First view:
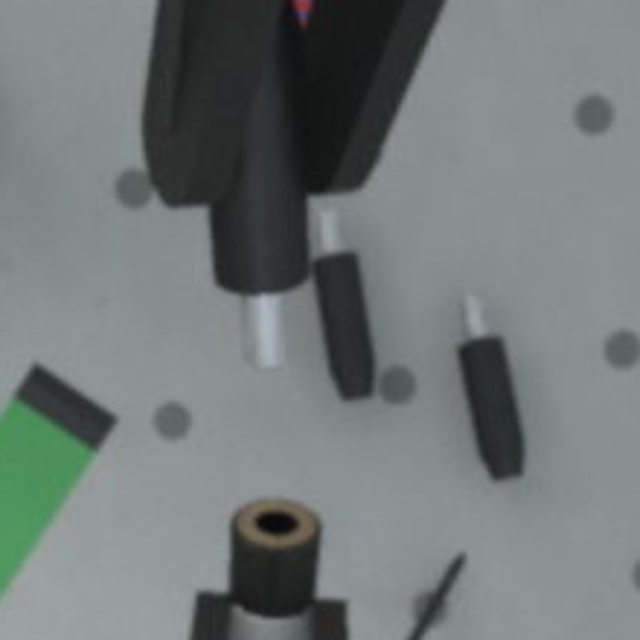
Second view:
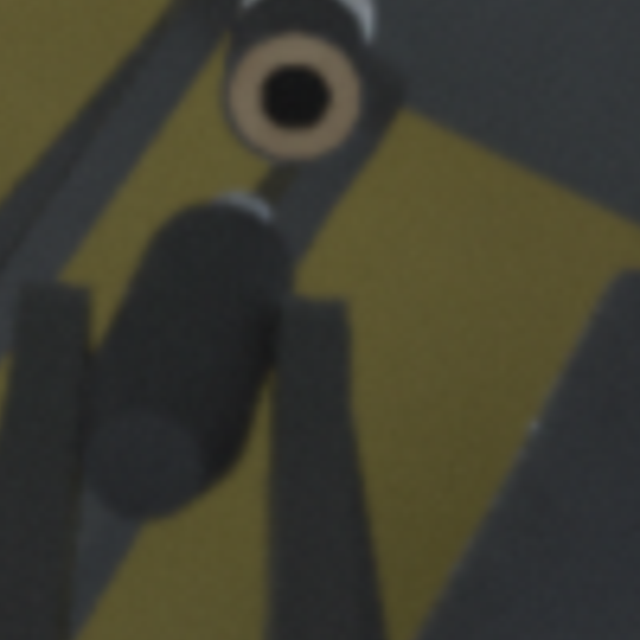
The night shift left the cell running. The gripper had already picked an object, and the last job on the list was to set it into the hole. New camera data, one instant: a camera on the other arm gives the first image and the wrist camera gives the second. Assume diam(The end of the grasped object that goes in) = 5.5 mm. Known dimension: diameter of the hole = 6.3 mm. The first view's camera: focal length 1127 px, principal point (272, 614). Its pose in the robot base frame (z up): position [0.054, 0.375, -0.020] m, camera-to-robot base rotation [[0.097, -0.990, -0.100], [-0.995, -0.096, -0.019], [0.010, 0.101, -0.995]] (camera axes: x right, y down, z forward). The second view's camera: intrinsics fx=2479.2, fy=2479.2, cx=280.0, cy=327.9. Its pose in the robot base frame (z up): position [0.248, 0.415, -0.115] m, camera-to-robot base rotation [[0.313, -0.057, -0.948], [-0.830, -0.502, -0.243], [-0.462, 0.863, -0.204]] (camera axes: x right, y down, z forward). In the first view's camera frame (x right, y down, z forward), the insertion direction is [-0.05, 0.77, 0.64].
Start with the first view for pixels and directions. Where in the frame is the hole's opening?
(276, 523)

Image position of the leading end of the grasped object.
(266, 362)

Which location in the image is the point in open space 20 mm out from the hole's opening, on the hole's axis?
(284, 393)

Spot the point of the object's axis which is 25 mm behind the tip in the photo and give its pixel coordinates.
(254, 149)

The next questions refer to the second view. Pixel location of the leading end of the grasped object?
(239, 223)

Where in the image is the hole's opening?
(294, 97)

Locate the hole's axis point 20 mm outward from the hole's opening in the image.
(287, 184)

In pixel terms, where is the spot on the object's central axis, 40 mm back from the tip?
(152, 442)

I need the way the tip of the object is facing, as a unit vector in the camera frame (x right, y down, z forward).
[0.11, -0.37, 0.92]

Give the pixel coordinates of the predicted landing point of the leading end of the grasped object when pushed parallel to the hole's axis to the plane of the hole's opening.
(253, 109)

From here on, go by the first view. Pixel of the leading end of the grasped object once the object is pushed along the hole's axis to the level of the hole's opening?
(258, 534)

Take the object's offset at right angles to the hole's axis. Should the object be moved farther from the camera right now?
Yes

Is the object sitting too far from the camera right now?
No

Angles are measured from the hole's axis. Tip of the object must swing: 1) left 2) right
1

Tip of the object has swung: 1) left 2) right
2

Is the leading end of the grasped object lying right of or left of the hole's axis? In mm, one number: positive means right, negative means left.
-2.4

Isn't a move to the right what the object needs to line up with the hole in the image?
Yes

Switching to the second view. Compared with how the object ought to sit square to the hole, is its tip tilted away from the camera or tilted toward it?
Away from the camera

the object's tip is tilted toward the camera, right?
no

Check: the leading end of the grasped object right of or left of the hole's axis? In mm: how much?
Left, 3.4 mm

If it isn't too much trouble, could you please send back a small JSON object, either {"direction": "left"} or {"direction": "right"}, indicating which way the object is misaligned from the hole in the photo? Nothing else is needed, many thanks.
{"direction": "left"}
